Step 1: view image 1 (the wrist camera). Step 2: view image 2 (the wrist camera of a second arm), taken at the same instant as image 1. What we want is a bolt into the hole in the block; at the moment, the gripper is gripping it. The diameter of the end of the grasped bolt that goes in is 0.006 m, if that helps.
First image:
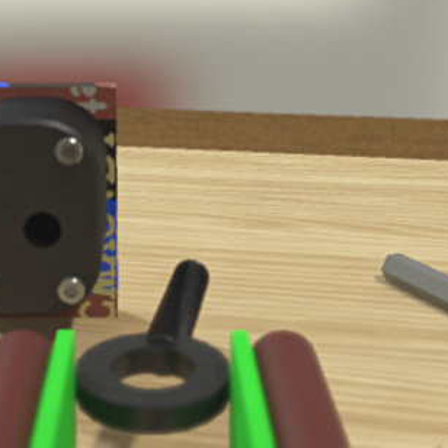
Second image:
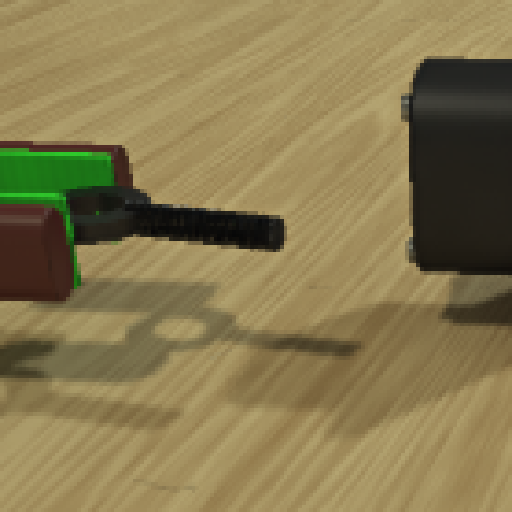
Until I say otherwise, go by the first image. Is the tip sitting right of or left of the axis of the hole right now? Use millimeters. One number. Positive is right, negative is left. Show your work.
Tip at (191, 276), hole at (42, 230)
Gap along the axis ≈ 19.7 mm
Pushed straight in, it lands at (187, 233)
Its miss has a component of 144.0 px right
Scale that way ≈ 5.6 px/mm
Offset = 144.0 / 5.6 = 25.7 mm
Answer: 25.7

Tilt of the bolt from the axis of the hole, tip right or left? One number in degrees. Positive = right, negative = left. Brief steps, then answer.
Tip at (191, 276)
30 mm back along its center line: (158, 365)
If it were straight, that would be at (201, 367)
The difference has a component of 42.7 px left
At about 7.91 px/mm, that's 42.7 / 7.91 = 5.4 mm
Its tail end leans asin(5.4 / 30) = 10° that way, so its tip points right
Answer: 10

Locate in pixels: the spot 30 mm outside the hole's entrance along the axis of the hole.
(18, 298)

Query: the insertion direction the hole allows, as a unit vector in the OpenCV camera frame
[0.00, -0.20, 0.98]

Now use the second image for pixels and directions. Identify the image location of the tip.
(278, 234)

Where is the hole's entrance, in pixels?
(418, 182)

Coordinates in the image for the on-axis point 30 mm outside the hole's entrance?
(255, 176)

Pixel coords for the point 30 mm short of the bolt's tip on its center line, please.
(115, 216)

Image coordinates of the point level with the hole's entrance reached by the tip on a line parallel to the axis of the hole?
(396, 238)

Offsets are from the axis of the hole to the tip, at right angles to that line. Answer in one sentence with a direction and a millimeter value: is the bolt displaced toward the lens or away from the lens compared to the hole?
It is displaced 24.0 mm toward the lens.
